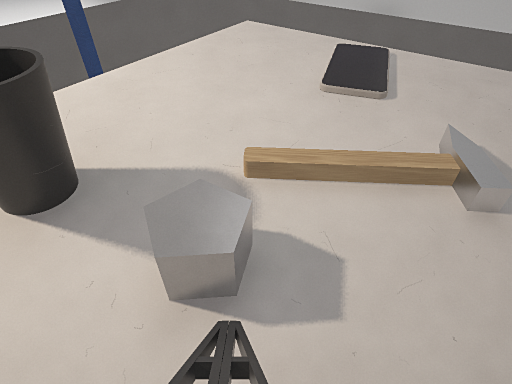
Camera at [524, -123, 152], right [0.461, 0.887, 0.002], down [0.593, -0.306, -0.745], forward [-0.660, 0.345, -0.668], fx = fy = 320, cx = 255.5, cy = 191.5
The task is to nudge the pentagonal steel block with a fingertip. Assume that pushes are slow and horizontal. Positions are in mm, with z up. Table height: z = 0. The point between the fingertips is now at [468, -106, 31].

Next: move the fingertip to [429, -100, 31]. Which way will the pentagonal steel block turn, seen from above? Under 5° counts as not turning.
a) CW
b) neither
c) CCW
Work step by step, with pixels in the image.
The push goes from [229, 325] to [206, 249].
In the image, it goes mostly up.
The center of mass is at [201, 239]. Projected to the push's height, it's at [198, 223].
The push's line passes through the center of mass.
Pushing up, through the center of mass, slides it with almost no turn.
Answer: b

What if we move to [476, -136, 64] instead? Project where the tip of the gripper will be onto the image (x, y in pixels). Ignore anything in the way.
[132, 344]
